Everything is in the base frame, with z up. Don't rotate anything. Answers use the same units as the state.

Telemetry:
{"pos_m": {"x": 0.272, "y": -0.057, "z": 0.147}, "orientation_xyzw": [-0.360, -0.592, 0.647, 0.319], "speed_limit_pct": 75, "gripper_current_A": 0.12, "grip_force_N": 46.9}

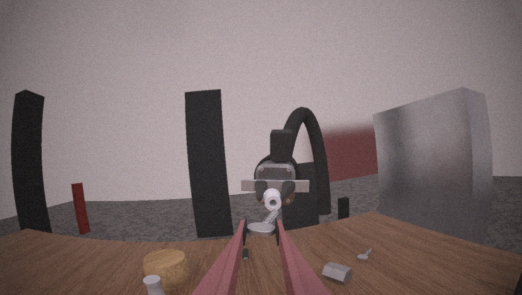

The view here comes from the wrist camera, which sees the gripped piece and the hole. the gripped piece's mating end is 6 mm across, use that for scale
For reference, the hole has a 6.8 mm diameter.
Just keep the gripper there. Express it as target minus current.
{"x": 0.000, "y": 0.000, "z": 0.000}
